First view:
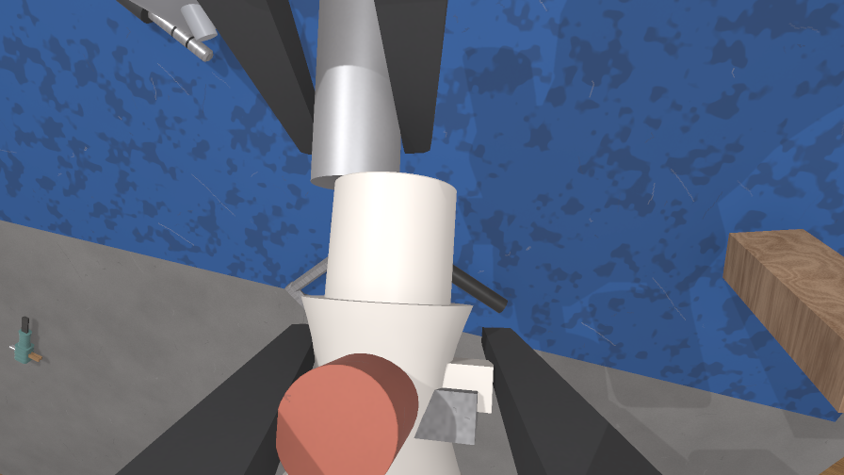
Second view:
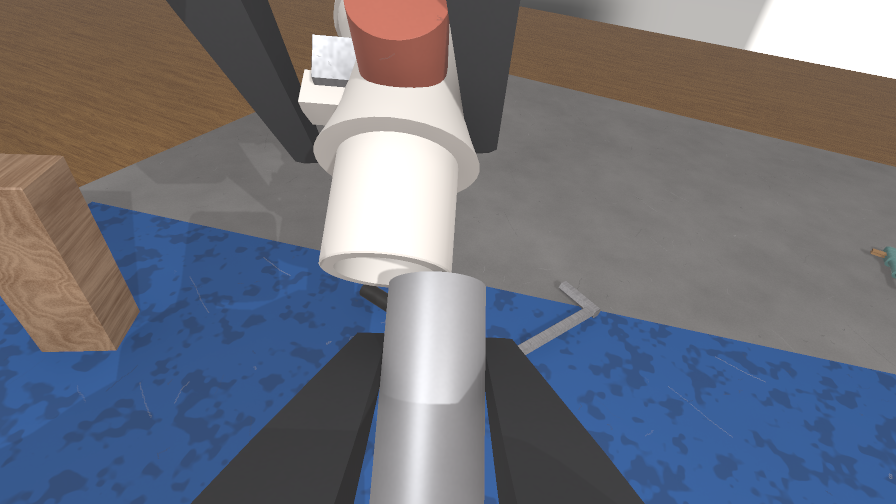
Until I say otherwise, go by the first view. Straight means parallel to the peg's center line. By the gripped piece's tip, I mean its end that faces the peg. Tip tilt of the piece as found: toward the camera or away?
As found, the tip is tilted 3° away from the camera.
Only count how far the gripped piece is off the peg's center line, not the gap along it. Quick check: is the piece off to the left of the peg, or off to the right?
It's off to the right.
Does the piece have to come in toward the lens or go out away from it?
out
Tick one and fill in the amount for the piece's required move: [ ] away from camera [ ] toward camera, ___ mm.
Away from camera, 6.4 mm
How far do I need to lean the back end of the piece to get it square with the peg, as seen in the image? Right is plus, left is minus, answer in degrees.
2°
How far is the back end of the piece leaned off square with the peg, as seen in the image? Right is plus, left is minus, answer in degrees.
-2°
